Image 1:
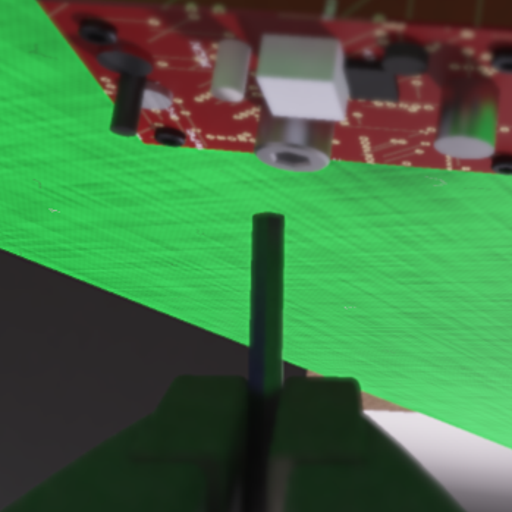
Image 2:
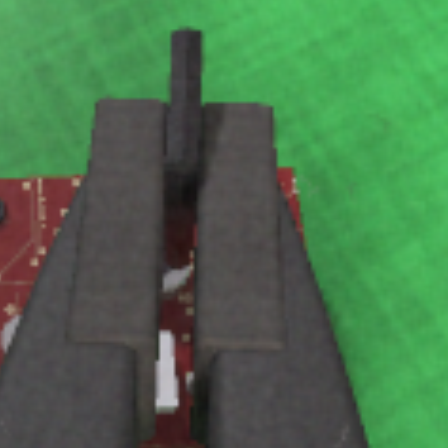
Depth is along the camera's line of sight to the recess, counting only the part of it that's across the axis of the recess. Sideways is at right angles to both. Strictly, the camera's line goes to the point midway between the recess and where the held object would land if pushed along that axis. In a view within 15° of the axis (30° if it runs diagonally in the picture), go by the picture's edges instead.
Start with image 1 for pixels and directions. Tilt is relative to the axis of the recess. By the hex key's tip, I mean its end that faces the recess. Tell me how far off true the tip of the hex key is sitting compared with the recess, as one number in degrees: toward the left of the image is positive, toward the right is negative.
7°

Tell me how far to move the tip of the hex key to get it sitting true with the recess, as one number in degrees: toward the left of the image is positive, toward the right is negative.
-7°

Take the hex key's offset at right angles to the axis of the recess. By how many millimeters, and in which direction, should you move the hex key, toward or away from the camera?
2 mm away from the camera

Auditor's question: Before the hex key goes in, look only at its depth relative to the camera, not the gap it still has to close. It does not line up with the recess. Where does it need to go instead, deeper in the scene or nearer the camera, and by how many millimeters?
Deeper in the scene, 2 mm

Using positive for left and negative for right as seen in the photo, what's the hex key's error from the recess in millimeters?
+2 mm

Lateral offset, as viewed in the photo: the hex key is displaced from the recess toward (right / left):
Left

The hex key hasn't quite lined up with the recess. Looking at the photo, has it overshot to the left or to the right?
It has overshot to the left.
